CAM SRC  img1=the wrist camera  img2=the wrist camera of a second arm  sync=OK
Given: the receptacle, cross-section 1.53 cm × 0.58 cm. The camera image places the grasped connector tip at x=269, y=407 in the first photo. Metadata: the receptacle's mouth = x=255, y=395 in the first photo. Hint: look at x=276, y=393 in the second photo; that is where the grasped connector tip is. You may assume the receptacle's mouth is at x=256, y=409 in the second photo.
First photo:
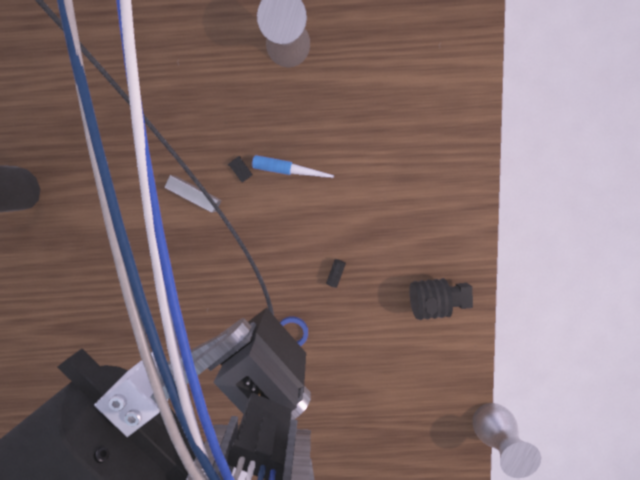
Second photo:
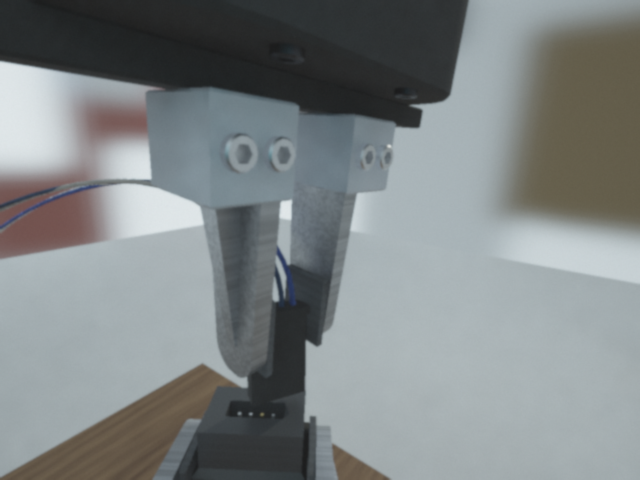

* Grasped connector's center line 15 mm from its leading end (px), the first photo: x=262, y=438
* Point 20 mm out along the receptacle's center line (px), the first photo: x=242, y=439
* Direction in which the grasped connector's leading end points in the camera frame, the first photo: [-0.03, -0.11, 0.99]
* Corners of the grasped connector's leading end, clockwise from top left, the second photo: x=247, y=394, x=298, y=380, x=306, y=391, x=252, y=407
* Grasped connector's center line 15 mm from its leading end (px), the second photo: x=276, y=342
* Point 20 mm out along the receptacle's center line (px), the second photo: x=257, y=343
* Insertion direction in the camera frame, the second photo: [-0.06, 0.97, 0.25]
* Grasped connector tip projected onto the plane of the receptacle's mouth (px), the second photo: x=276, y=403
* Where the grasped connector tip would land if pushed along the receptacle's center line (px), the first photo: x=270, y=401
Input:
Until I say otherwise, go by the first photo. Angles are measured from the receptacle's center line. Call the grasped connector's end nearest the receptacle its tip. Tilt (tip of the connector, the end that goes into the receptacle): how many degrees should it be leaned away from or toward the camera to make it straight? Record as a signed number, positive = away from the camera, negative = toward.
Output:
-4°
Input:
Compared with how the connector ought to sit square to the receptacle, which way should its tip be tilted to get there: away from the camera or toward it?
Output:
Toward it
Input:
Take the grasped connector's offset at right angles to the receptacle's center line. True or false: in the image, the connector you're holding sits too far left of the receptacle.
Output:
False
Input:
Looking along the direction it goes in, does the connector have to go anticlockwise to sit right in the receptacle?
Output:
No
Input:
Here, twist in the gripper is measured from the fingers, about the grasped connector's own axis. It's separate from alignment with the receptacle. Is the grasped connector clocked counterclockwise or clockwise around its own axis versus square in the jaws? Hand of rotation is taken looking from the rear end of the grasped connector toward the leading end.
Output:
Clockwise
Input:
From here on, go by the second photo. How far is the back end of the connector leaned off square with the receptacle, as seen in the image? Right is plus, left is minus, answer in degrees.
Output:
-2°
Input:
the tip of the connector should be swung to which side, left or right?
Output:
left
